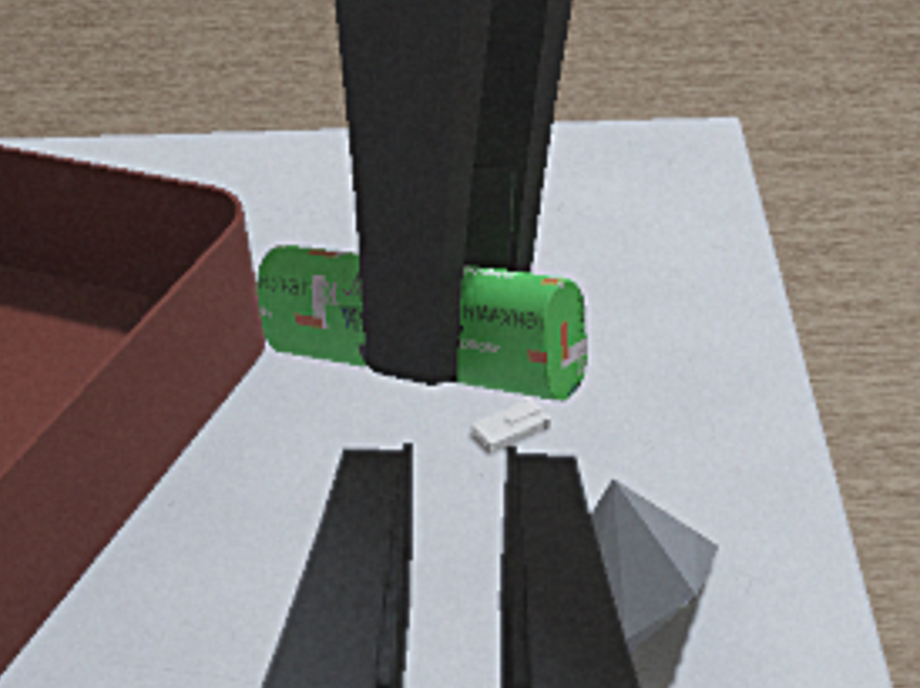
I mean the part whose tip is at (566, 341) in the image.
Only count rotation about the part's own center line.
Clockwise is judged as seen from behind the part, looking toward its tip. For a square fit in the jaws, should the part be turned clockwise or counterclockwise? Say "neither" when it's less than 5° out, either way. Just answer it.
counterclockwise
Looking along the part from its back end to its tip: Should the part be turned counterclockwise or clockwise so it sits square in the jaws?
counterclockwise
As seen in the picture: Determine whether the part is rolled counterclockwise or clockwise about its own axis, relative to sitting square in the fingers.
counterclockwise
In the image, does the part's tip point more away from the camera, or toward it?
toward
